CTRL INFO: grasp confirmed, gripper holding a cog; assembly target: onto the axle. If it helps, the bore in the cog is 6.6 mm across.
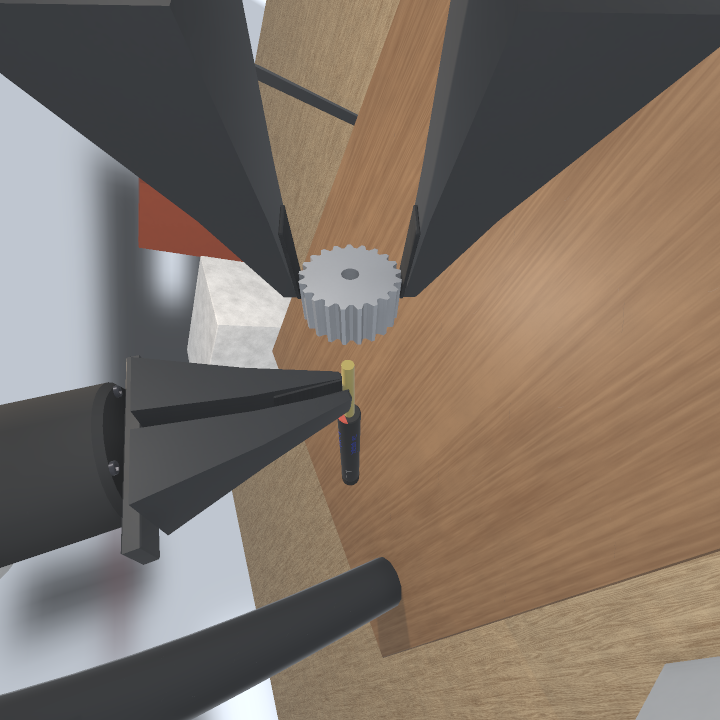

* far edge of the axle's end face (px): [347, 359]
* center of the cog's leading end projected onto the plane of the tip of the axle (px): [351, 354]
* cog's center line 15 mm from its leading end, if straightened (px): [350, 280]
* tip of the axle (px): [347, 364]
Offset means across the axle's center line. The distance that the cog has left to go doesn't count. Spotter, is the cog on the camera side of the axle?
No
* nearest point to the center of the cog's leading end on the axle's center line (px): [346, 320]
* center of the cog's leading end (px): [350, 310]
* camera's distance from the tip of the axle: 15.4 cm
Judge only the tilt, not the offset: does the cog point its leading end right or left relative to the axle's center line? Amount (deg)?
right, 0.1°
